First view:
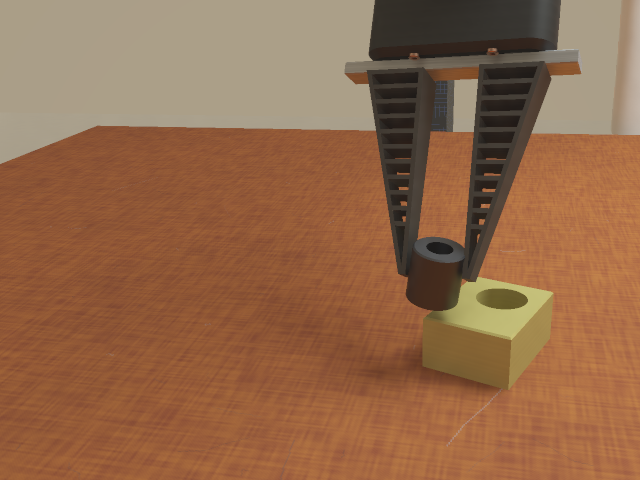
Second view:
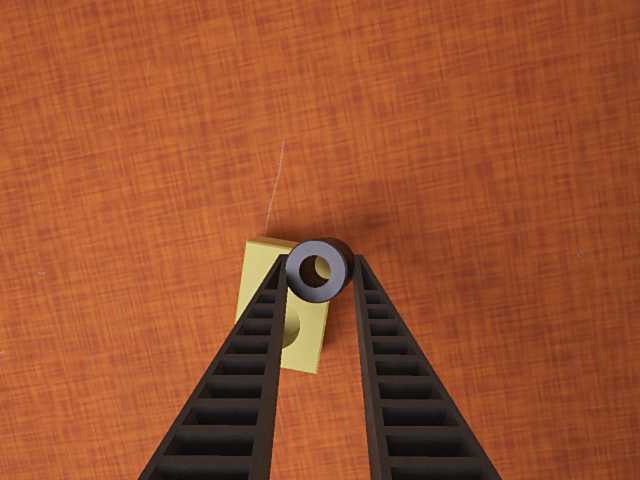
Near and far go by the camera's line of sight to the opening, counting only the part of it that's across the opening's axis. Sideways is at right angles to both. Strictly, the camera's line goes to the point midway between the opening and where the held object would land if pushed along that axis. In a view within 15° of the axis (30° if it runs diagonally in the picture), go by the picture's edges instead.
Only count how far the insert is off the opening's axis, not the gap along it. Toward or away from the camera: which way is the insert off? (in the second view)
Toward the camera
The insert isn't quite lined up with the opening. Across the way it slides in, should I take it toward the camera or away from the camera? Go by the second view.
away
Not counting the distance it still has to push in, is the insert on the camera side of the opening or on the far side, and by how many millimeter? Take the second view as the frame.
On the camera side, 35.8 mm.
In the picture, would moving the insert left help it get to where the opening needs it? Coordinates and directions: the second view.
Yes
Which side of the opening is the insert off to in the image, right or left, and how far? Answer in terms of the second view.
Right, 8.7 mm
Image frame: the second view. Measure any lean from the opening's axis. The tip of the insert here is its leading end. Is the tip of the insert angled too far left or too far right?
Too far right
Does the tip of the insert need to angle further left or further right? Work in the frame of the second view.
Further left
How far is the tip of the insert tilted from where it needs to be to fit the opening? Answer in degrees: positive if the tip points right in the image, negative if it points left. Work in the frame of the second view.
+9.3°
